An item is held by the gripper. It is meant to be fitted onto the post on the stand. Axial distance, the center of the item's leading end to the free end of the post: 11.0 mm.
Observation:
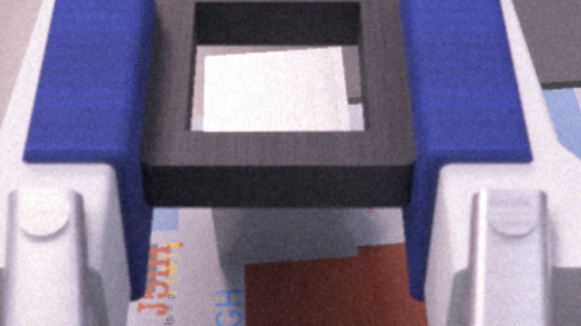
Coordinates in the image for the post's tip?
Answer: (275, 100)

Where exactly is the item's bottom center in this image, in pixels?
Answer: (277, 107)

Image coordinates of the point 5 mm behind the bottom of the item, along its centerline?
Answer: (277, 77)

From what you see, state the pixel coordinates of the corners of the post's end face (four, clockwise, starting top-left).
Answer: (205, 57), (340, 47), (352, 148), (203, 159)

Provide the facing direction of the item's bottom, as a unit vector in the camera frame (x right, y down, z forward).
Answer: [0.00, 0.78, 0.62]

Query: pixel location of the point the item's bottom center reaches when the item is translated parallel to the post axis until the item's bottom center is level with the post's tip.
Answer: (284, 174)

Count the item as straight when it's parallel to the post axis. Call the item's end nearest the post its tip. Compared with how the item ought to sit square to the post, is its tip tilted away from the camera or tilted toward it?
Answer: Away from the camera

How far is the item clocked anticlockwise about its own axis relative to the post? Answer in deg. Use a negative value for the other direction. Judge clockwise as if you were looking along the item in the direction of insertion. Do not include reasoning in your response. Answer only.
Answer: -2.1

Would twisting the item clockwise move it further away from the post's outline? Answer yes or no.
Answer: Yes

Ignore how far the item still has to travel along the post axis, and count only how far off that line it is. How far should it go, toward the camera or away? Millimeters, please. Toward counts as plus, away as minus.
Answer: -12.4 mm

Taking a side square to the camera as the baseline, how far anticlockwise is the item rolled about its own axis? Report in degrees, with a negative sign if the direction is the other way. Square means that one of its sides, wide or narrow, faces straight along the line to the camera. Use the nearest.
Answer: 0.0

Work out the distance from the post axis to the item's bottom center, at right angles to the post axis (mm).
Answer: 12.4 mm
